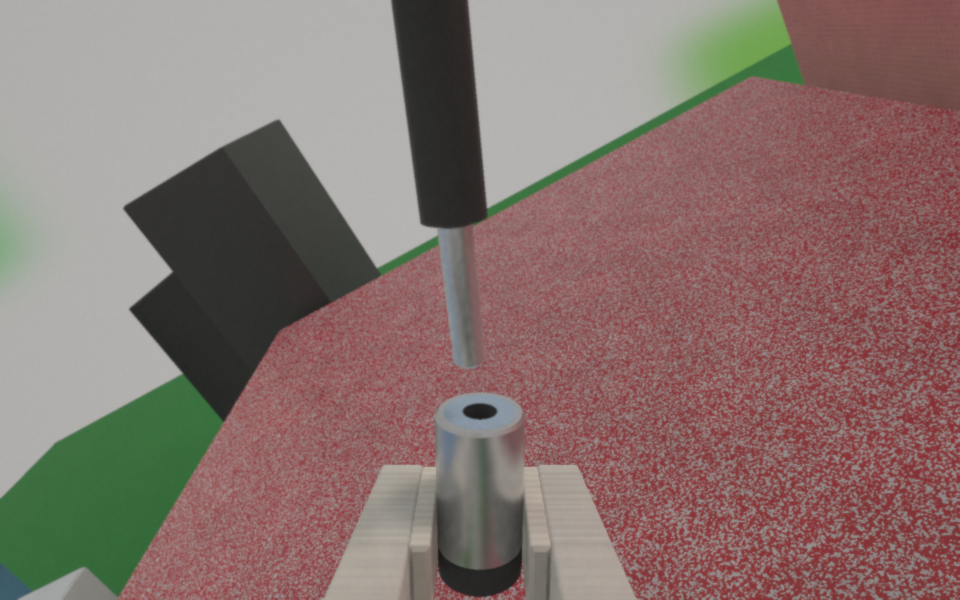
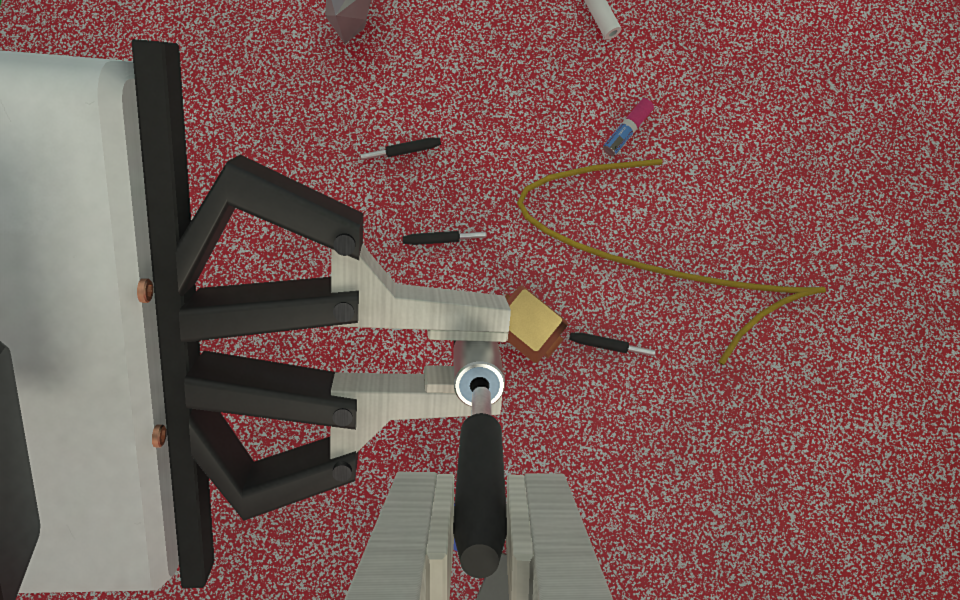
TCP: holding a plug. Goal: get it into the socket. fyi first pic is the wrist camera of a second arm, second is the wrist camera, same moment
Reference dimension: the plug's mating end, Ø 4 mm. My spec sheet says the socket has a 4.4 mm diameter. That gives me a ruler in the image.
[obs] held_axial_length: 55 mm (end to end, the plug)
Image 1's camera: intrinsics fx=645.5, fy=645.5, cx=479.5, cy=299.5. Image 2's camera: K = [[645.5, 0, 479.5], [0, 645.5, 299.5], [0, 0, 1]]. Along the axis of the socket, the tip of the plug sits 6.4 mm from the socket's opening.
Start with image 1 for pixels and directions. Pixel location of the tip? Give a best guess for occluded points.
(470, 363)
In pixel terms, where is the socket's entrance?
(480, 411)
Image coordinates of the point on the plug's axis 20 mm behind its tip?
(452, 200)
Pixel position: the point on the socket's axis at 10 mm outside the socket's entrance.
(480, 336)
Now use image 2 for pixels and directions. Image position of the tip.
(481, 394)
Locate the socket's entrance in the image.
(479, 385)
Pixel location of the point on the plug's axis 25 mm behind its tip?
(480, 450)
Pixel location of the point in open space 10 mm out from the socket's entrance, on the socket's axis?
(481, 408)
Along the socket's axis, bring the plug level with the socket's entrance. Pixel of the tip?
(480, 380)
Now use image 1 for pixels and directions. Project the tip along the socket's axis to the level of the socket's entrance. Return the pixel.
(470, 411)
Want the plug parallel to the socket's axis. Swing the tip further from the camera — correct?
No
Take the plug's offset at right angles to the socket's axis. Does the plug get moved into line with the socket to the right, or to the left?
right
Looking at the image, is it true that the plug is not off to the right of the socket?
Yes
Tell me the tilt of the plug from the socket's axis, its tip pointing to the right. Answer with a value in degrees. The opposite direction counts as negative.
5
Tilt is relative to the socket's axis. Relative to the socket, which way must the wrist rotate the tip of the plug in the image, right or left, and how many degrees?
Left, 5 degrees
